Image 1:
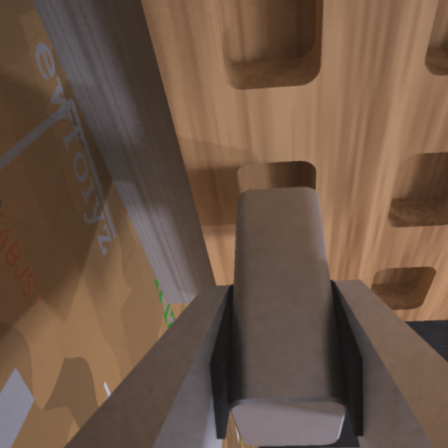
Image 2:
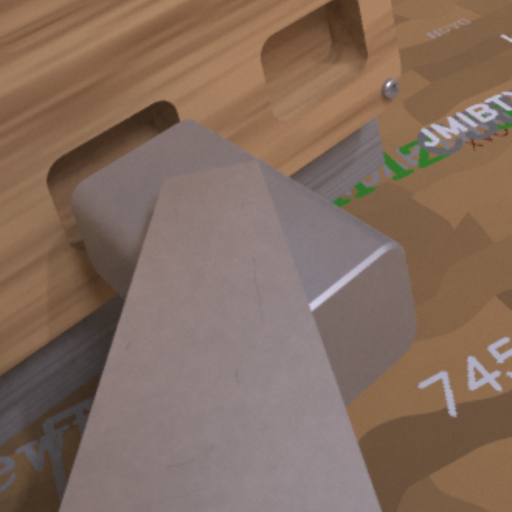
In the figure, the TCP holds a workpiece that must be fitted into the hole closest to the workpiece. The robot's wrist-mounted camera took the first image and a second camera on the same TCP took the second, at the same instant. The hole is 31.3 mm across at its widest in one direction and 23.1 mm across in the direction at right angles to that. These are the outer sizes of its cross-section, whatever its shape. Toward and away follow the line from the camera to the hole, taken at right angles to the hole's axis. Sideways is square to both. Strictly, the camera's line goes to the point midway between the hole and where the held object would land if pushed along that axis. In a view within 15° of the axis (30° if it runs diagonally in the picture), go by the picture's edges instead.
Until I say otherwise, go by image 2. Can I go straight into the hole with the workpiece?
Yes. It's lined up and straight, so push it straight in.
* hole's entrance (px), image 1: (277, 201)
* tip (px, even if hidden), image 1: (278, 224)
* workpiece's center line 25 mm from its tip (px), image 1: (282, 299)
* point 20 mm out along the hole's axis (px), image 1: (280, 253)
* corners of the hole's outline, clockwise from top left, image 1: (234, 164), (316, 159), (313, 231), (245, 235)
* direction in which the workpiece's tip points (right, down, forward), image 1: [0.00, -0.74, 0.67]
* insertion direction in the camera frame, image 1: [0.00, -0.74, 0.67]
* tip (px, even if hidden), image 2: (147, 194)
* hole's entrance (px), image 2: (124, 174)
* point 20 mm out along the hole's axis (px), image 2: (176, 216)
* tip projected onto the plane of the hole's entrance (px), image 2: (123, 175)
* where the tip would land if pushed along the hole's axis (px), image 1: (277, 200)
